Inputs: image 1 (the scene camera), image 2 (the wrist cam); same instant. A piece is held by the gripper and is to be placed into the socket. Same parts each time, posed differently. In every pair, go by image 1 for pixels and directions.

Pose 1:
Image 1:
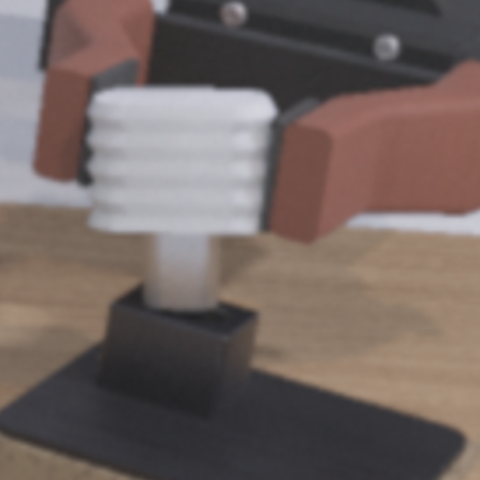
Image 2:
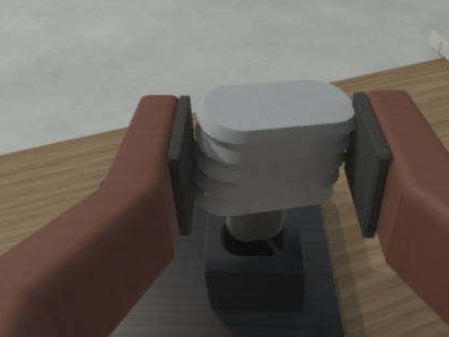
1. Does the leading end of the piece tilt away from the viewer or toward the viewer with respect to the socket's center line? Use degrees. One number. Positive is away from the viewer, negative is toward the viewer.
-3

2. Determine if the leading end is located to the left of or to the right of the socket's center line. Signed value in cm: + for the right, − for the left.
-0.1

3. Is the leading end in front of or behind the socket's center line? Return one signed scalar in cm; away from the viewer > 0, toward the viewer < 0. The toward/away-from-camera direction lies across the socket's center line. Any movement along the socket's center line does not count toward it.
-0.2

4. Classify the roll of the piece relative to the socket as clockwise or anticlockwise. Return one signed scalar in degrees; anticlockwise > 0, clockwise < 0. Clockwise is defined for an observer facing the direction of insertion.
17
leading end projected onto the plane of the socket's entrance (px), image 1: (179, 309)
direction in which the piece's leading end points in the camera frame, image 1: [0.01, 0.98, 0.20]

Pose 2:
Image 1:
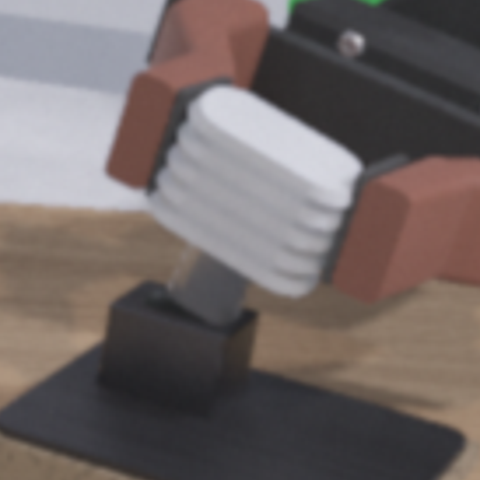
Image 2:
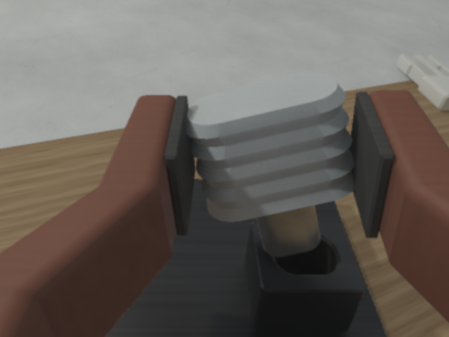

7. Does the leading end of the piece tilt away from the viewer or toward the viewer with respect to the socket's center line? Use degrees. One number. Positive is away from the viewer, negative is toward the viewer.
16

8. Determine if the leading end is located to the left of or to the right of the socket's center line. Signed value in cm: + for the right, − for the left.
0.3

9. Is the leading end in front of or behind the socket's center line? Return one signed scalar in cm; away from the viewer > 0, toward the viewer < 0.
-0.3

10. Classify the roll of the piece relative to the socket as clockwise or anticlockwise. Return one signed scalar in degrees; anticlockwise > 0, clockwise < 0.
0
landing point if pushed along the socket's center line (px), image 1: (200, 314)
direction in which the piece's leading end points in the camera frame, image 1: [-0.33, 0.78, 0.53]
